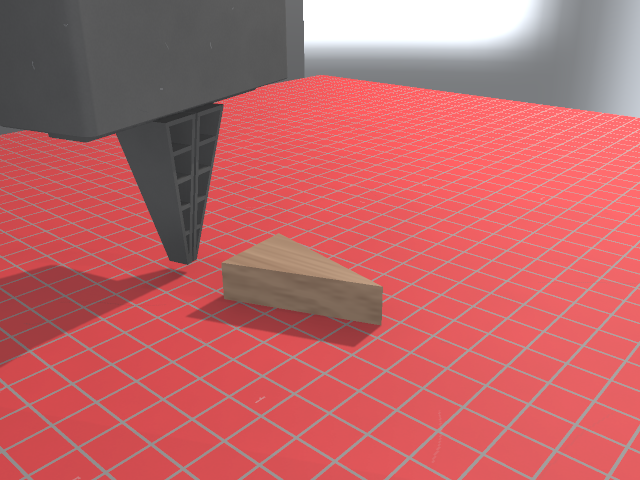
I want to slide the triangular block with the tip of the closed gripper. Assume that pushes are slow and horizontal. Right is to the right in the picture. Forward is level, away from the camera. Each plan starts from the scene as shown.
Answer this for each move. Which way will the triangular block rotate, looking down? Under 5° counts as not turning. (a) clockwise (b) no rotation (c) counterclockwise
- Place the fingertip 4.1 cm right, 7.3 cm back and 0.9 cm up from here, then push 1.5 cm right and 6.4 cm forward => a
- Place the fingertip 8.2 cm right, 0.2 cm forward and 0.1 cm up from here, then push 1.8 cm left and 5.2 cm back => a
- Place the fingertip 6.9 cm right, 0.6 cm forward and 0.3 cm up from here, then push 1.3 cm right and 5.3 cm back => a
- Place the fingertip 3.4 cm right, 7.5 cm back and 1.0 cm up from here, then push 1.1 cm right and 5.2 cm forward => a
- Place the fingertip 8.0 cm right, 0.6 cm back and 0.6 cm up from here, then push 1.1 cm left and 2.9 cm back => a
